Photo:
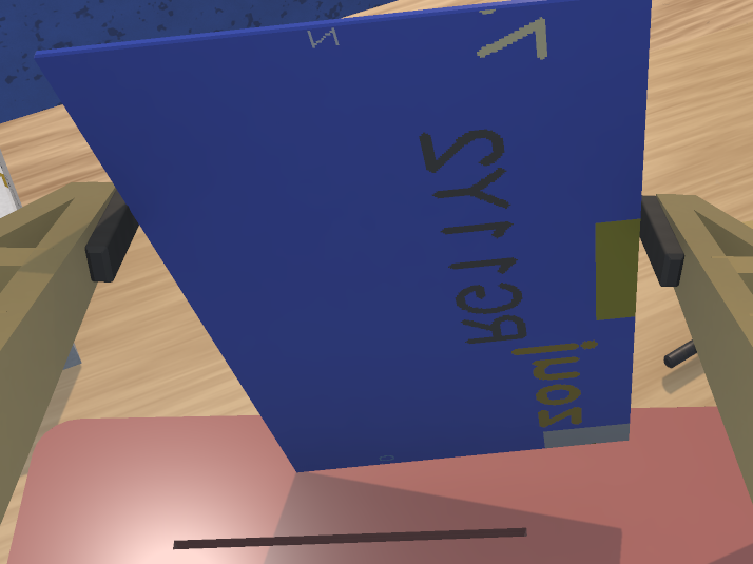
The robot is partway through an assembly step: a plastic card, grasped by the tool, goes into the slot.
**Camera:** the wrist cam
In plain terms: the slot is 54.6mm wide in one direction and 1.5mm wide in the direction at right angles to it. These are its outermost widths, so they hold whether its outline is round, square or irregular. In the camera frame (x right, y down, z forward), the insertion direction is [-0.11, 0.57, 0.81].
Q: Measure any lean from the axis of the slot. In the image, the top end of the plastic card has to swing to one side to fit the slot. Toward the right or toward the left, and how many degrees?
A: Toward the right, 10°
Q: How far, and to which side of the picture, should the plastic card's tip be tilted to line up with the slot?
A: 10° to the left
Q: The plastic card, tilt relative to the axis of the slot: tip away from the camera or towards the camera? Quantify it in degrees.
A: Away, 1°
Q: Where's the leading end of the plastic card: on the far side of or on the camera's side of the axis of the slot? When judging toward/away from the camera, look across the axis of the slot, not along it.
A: Far side
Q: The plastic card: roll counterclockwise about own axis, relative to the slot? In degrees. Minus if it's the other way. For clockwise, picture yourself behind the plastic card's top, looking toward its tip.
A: -1
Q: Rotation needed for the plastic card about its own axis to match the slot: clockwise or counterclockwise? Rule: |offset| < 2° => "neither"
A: neither
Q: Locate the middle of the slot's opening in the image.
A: (354, 538)
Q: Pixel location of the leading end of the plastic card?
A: (462, 454)
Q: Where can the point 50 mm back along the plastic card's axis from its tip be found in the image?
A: (410, 269)
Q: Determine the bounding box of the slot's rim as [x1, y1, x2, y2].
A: [178, 527, 521, 549]
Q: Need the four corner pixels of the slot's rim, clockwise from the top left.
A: (180, 540), (521, 527), (521, 536), (178, 549)
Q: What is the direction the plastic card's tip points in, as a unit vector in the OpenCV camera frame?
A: [0.07, 0.55, 0.83]
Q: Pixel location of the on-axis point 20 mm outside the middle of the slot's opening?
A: (349, 482)
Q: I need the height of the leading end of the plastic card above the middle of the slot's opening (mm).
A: 5.0 mm
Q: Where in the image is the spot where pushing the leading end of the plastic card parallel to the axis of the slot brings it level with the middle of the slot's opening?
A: (460, 468)
